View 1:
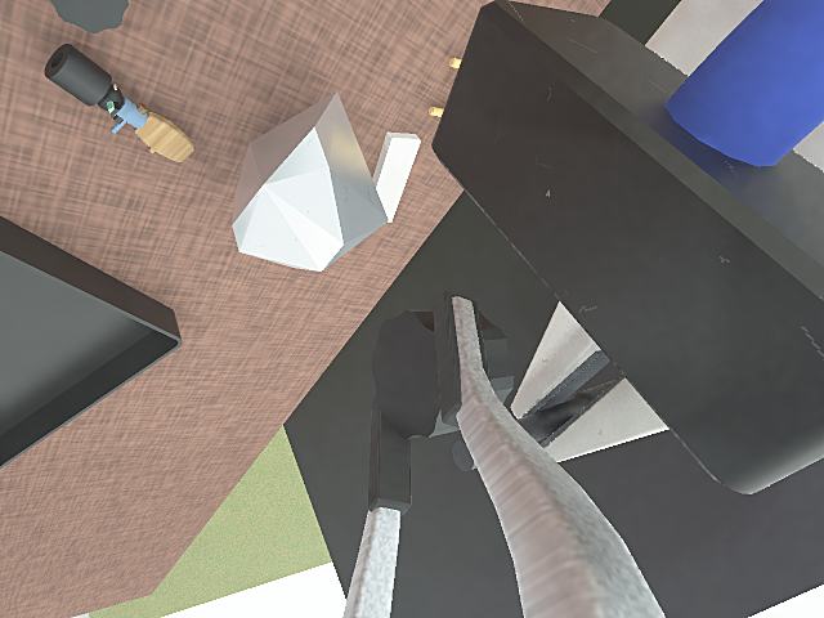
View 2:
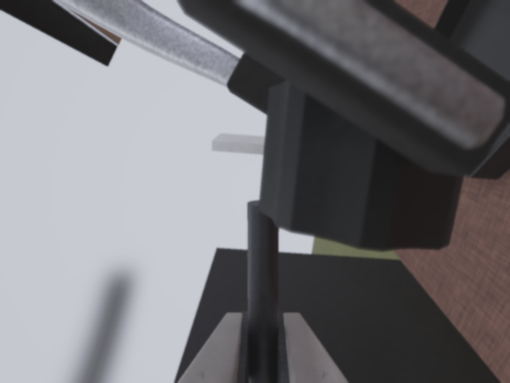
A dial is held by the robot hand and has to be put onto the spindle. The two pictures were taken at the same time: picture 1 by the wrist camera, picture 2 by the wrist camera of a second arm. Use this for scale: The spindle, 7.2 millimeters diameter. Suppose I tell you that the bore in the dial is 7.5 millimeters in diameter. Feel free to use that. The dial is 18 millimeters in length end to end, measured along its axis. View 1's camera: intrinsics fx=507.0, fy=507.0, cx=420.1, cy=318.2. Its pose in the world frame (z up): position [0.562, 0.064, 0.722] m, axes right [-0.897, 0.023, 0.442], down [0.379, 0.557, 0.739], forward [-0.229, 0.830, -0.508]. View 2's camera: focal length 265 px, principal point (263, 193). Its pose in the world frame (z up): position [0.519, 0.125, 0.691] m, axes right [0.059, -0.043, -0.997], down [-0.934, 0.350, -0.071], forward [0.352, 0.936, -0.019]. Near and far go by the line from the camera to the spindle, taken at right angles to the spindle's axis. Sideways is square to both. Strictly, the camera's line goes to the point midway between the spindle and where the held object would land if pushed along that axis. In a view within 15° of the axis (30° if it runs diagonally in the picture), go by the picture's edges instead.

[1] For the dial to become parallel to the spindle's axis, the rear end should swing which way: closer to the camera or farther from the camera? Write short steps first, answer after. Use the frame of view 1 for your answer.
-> Leading end at (470, 366)
10 mm back along its center line: (435, 371)
If it were straight, that would be at (437, 374)
The difference has a component of 1.1 px farther from the camera
At about 3.17 px/mm, that's 1.1 / 3.17 = 0.3 mm
Its rear end leans asin(0.3 / 10) = 2° that way, so its leading end points closer to the camera
Answer: closer
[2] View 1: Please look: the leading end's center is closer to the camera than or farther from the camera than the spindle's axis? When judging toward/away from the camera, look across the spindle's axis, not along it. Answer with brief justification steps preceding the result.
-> View 1: leading end at (470, 366), spindle at (462, 456)
View 2: leading end at (345, 219), spindle at (263, 202)
Let g be the gap along the axis, d the offset away from view 1's camera, and s the offset downward in view 1
s ≈ -18.4 mm
In view 1 it looks -8.8 mm out along the axis: 0.75 g + 0.65 d + 0.06 s = -8.8
In view 2 it looks -2.5 mm out along the axis: 0.98 g + 0.18 d + 0.07 s = -2.5
Solving: g = 1.2 mm, d = -13.2 mm
Answer: closer
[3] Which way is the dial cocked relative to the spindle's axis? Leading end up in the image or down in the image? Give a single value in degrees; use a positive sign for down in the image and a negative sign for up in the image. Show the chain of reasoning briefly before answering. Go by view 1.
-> Leading end at (470, 366)
10 mm back along its center line: (435, 371)
If it were straight, that would be at (437, 374)
The difference has a component of 4.0 px up in the image
At about 4.8 px/mm, that's 4.0 / 4.8 = 0.8 mm
Its rear end leans asin(0.8 / 10) = 5° that way, so its leading end points down in the image
Answer: 5
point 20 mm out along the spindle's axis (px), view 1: (395, 483)
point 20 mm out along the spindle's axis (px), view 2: (263, 108)
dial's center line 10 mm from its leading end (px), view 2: (354, 152)
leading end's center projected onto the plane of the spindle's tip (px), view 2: (344, 227)
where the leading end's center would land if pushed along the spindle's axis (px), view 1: (474, 366)
